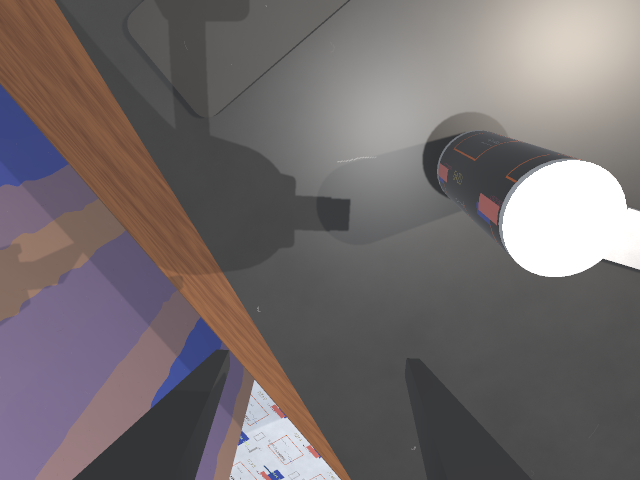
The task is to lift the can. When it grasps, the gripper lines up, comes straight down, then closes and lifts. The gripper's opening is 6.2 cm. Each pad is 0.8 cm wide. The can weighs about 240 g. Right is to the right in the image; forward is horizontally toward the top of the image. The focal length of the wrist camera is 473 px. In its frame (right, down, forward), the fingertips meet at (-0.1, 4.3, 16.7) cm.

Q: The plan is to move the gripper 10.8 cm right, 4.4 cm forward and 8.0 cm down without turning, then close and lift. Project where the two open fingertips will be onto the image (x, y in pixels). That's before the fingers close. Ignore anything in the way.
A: (481, 187) and (611, 193)

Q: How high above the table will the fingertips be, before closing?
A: 11.0 cm

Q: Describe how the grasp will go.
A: It's held firmly, and lifts cleanly.

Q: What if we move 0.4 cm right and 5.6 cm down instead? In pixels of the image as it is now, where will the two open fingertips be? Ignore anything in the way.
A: (263, 291) and (396, 297)

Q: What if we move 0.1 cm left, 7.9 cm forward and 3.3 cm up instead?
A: (178, 142) and (442, 154)
